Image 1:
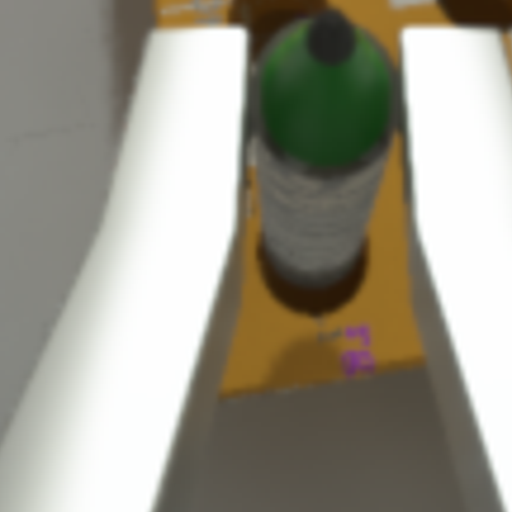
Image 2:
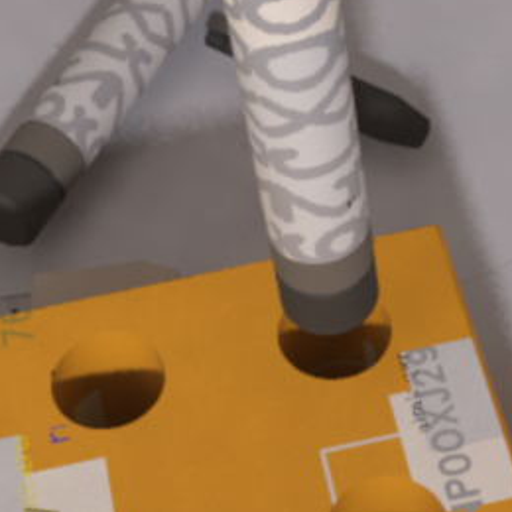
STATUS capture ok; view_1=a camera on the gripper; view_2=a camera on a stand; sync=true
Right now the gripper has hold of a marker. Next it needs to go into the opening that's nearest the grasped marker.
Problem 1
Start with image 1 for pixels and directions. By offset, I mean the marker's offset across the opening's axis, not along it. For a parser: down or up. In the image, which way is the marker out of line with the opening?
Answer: up

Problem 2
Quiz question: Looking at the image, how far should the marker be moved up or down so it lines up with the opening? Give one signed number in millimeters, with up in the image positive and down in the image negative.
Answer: -1.6 mm

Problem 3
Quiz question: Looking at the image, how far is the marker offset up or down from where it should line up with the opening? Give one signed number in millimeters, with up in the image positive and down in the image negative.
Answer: +1.6 mm

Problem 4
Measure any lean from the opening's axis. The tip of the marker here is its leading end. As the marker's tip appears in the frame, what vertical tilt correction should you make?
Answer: Tip tilted up

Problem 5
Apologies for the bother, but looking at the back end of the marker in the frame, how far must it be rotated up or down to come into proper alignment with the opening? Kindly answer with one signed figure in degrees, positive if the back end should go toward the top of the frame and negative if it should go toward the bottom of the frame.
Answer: -2°
